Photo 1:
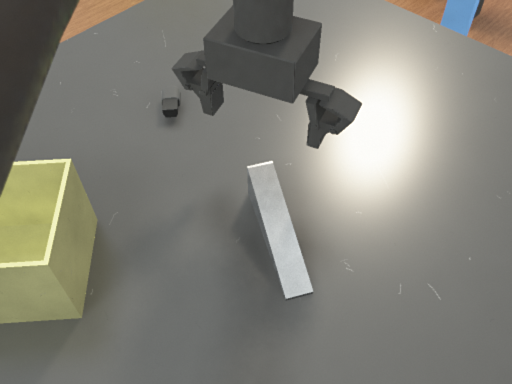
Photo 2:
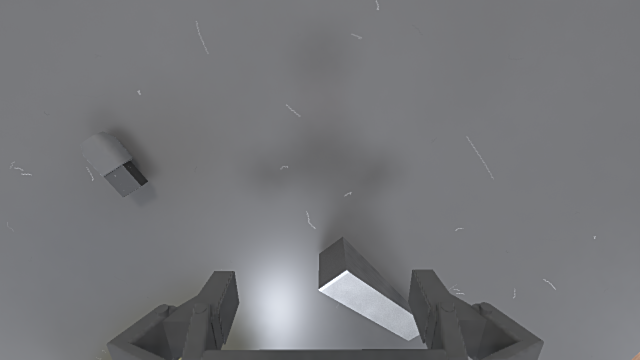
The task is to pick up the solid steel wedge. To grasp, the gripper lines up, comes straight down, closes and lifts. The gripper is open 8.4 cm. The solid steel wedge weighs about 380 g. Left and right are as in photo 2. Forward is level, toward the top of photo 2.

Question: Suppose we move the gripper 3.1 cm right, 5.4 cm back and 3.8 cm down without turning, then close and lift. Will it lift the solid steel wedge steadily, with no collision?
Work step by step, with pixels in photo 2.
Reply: Open fingertips: [306, 310] and [431, 309]
Their height above the table: 2.6 cm
Way in: clear.
The fingers overlap it by 0.4 cm from their tips.
They meet a corner or a slope.
That's too steep for friction to hold.
Answer: No
